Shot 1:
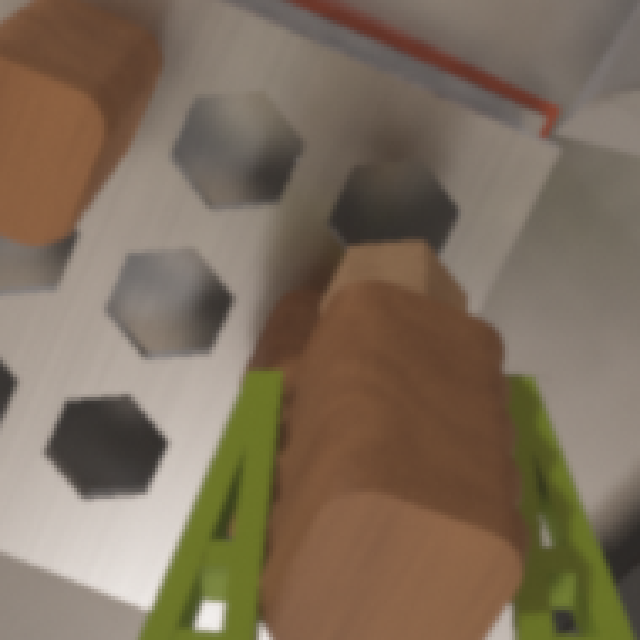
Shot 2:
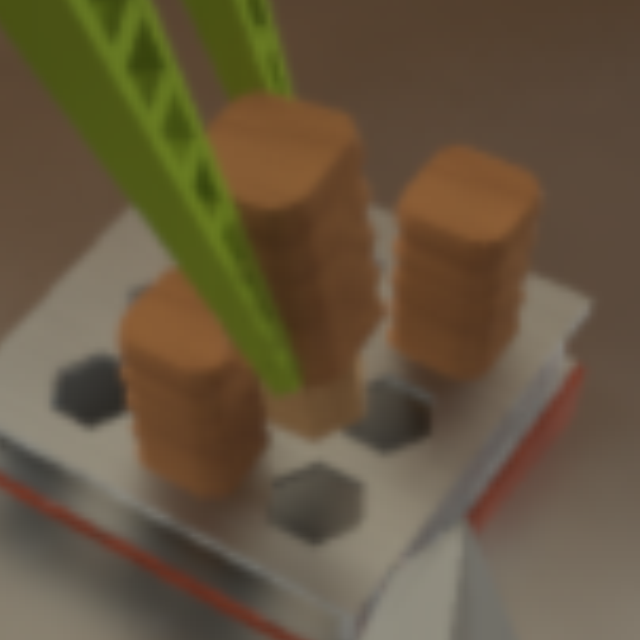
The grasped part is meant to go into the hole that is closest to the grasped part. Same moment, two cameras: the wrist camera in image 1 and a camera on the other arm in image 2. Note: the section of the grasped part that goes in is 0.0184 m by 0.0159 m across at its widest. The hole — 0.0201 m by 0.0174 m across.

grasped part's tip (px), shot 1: (393, 295)
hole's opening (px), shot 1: (393, 218)
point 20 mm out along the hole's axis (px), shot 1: (392, 271)
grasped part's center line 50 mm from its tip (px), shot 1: (391, 588)
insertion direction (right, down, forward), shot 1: [0.02, -0.26, 0.97]
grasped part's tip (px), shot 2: (317, 402)
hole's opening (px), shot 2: (317, 503)
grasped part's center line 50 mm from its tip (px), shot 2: (267, 155)
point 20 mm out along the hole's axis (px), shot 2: (317, 433)
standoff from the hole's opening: 0.0282 m
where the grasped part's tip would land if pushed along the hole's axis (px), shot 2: (317, 503)
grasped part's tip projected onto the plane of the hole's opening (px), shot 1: (394, 218)

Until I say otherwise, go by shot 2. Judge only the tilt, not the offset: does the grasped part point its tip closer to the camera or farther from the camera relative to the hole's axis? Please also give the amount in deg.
closer, 1°

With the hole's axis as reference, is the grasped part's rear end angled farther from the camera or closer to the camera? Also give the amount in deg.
farther, 1°

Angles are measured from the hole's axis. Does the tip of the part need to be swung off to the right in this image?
No.

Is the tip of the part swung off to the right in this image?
Yes.

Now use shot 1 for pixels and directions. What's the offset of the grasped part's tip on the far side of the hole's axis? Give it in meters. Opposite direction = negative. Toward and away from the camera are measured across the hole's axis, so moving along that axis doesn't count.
-0.0001
